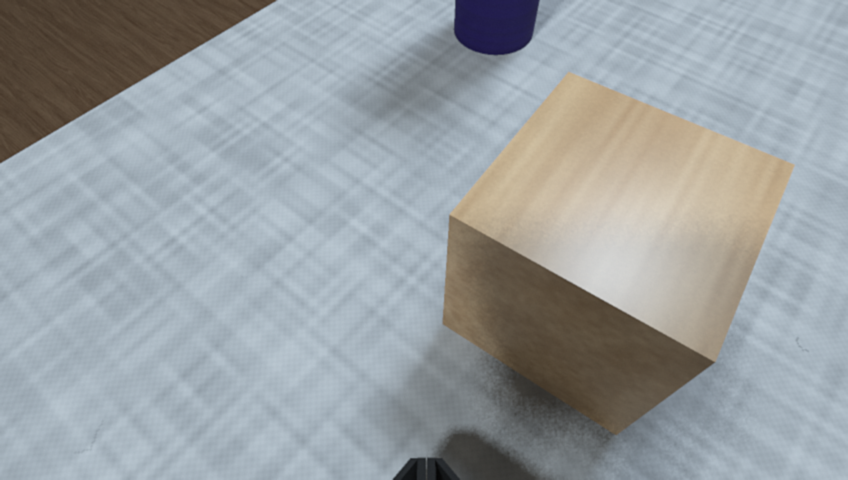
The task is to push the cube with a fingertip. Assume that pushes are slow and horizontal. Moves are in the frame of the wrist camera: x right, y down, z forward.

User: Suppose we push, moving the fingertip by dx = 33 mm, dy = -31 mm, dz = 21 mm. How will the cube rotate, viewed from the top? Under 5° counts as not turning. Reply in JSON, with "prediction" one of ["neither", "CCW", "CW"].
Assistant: {"prediction": "neither"}

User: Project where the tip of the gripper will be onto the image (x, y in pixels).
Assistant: (561, 306)
